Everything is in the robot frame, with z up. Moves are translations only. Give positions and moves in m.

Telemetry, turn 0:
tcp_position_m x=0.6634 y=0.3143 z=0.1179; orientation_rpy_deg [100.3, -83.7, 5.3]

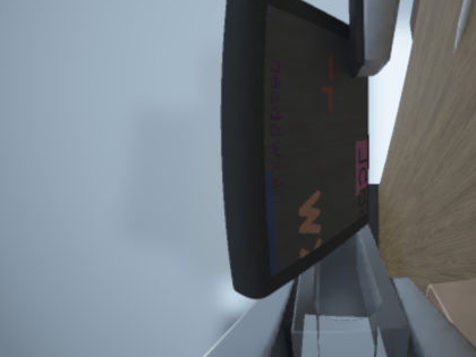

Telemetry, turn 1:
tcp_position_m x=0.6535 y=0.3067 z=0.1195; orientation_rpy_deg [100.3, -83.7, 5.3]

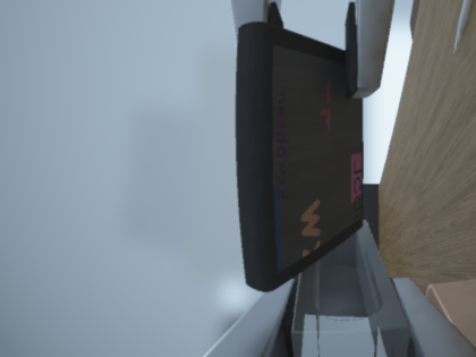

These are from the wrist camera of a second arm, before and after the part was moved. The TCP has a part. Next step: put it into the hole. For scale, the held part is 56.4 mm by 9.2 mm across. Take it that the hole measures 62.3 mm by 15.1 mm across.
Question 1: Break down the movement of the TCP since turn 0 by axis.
x=-0.0099 y=-0.0076 z=0.0016

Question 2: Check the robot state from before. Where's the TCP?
x=0.6535 y=0.3067 z=0.1195

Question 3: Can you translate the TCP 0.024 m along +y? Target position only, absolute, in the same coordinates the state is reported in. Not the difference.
x=0.6535 y=0.3307 z=0.1195
